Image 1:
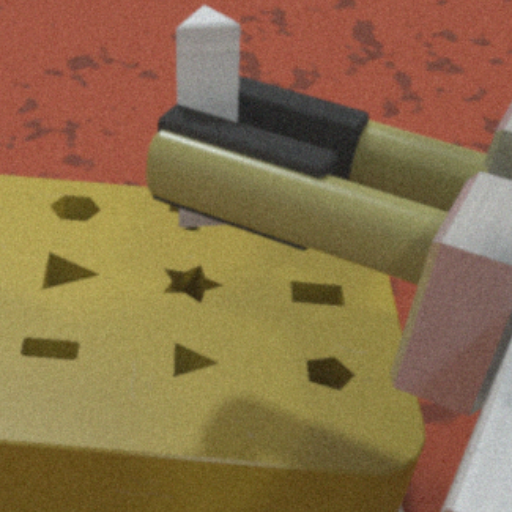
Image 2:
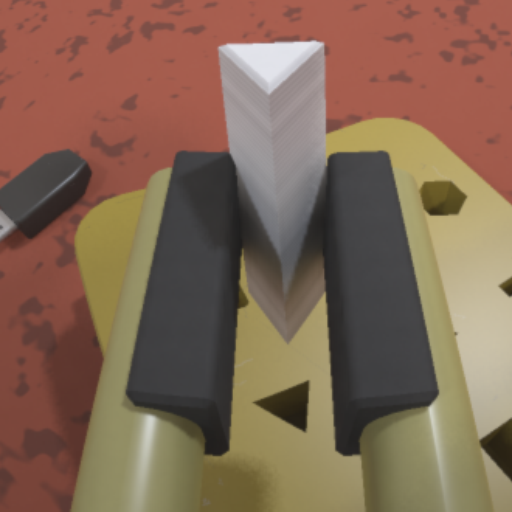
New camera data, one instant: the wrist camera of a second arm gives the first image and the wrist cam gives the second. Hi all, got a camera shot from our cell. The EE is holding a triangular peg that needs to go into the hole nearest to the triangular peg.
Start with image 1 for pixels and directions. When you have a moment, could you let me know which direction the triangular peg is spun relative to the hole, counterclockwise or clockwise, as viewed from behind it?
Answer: Clockwise

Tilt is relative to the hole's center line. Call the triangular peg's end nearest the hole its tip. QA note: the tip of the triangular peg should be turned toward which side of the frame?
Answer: Left

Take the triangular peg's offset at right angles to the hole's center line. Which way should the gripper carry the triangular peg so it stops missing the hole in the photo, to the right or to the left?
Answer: It should carry it to the right.

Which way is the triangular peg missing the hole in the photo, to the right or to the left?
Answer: It's missing it to the left.
